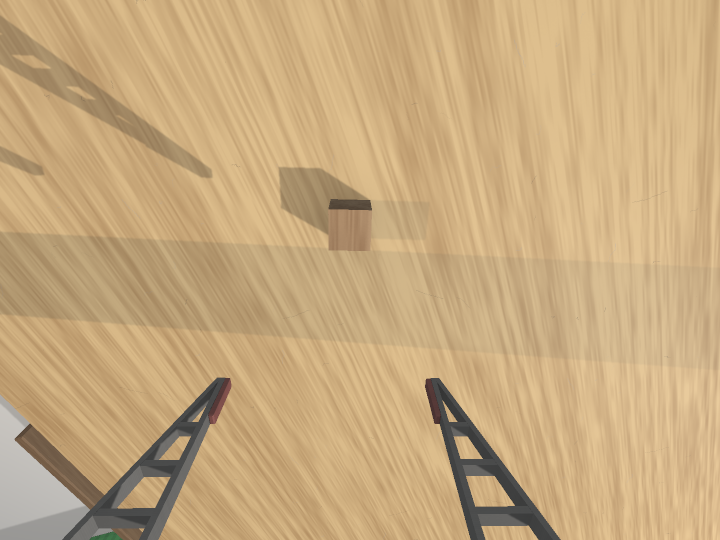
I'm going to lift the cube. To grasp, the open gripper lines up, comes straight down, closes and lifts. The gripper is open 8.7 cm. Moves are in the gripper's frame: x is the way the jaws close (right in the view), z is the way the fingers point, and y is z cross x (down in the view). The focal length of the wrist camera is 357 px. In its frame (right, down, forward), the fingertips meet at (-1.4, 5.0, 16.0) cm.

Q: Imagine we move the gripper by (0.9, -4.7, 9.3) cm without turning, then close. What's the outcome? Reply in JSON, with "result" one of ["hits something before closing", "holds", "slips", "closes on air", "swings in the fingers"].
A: {"result": "holds"}

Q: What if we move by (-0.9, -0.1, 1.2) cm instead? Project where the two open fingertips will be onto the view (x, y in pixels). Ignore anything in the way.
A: (220, 363) and (403, 364)

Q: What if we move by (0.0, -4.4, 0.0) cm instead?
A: (216, 295) and (435, 297)

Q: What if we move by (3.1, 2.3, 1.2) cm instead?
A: (307, 401) and (477, 401)

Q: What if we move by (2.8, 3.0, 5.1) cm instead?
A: (310, 361) and (450, 362)

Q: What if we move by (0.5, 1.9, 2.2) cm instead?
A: (259, 380) and (424, 381)

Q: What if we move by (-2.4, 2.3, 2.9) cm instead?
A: (209, 376) and (368, 377)

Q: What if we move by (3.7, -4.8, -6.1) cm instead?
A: (282, 401) and (639, 401)

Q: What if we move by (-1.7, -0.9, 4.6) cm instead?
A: (223, 311) and (380, 312)
